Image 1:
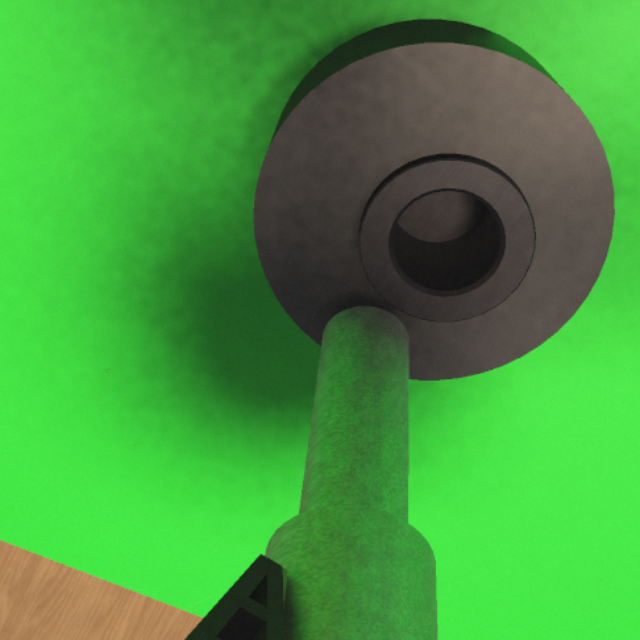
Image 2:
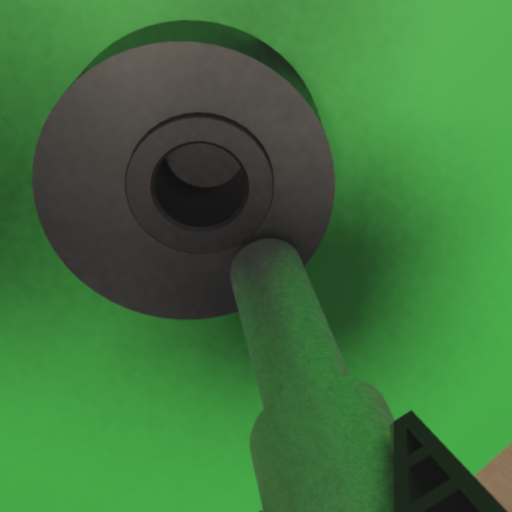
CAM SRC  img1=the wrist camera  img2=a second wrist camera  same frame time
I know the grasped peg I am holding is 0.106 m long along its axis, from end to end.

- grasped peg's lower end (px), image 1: (365, 341)
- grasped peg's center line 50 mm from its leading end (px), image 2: (305, 387)
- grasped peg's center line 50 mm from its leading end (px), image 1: (354, 502)
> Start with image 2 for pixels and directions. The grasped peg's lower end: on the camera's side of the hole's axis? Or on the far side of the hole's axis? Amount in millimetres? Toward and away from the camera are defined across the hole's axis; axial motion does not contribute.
far side, 23.5 mm
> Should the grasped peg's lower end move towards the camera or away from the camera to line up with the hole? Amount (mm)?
towards, 23.5 mm
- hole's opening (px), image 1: (447, 243)
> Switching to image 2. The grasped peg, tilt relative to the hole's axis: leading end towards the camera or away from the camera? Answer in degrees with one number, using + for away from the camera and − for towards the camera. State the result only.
-4
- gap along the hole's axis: 3.4 mm
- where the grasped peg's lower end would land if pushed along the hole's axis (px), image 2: (265, 264)
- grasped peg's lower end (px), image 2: (266, 270)
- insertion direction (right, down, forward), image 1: [0.03, -0.39, 0.92]
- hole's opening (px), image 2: (200, 187)
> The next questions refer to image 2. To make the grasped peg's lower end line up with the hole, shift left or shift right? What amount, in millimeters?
left, 18.8 mm
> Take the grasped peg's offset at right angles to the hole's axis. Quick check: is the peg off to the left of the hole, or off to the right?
It's off to the right.
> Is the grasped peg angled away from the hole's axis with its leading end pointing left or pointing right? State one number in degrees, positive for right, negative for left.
-9
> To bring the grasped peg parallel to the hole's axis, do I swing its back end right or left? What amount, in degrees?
left, 9°
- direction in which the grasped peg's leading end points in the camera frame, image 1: [0.06, -0.54, 0.84]
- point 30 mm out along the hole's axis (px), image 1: (458, 300)
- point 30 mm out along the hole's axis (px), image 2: (193, 233)
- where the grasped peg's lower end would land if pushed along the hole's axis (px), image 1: (365, 334)
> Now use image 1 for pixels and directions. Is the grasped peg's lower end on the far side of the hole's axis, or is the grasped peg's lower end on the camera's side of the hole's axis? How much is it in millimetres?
far side, 21.8 mm
